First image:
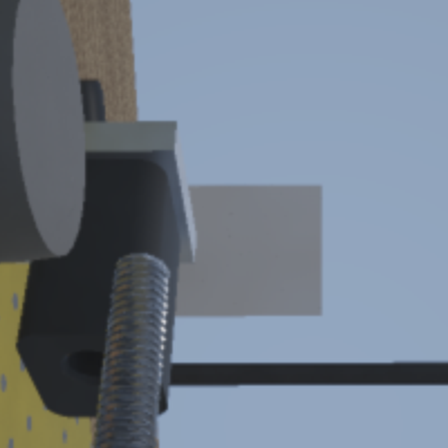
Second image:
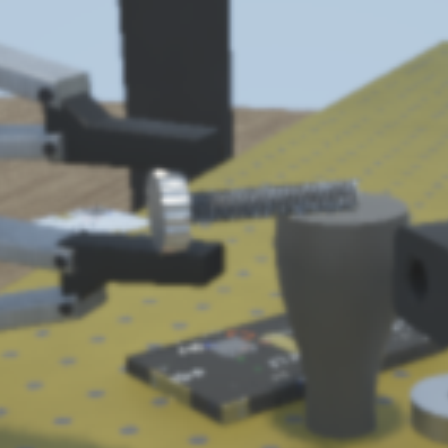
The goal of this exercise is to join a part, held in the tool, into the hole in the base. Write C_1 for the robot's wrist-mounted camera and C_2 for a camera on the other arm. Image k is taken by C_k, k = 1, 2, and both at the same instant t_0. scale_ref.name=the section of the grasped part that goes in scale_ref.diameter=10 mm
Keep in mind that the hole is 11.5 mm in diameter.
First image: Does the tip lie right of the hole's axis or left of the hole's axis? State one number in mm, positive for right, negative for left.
7.0
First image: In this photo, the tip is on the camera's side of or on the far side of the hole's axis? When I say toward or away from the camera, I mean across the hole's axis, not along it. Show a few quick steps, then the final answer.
The first image: tip at [142, 270], hole at [94, 368]
The second image: tip at [353, 195], hole at [414, 279]
Let g be the gap along the axis, d the offset away from the first image's camera, and s the offset to the right in the first image
s ≈ 7.0 mm
In the first image it looks -18.6 mm out along the axis: 0.86 g + 0.51 d - 0.01 s = -18.6
In the second image it looks 14.8 mm out along the axis: 0.89 g - 0.38 d - 0.26 s = 14.8
Solving: g = 1.8 mm, d = -39.4 mm
Answer: Camera's side
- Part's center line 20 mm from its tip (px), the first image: [133, 361]
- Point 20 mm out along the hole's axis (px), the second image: [349, 289]
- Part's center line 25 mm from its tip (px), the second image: [273, 201]
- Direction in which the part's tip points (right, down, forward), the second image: [0.95, -0.13, 0.29]
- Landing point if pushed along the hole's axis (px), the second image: [358, 194]
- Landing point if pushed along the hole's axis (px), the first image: [142, 262]
